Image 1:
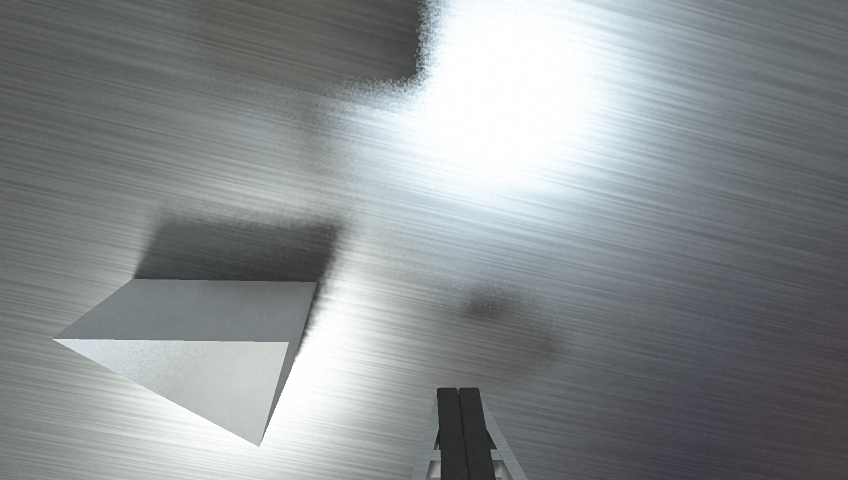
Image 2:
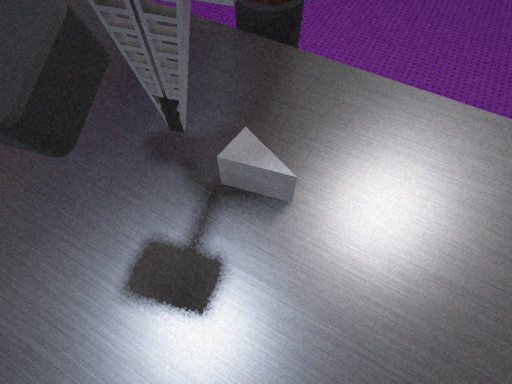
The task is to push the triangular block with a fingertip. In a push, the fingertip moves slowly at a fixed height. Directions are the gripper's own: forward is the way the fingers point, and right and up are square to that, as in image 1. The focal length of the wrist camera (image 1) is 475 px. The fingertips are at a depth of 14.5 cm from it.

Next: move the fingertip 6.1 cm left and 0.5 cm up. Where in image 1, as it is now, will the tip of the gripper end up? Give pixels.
(255, 382)

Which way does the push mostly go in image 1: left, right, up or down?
left

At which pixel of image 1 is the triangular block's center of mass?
(227, 341)

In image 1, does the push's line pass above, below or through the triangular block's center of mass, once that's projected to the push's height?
Below it

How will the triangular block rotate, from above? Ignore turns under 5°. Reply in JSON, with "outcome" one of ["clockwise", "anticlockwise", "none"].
{"outcome": "clockwise"}

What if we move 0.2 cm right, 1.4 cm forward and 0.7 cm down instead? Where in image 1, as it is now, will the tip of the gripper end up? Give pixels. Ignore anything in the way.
(459, 386)
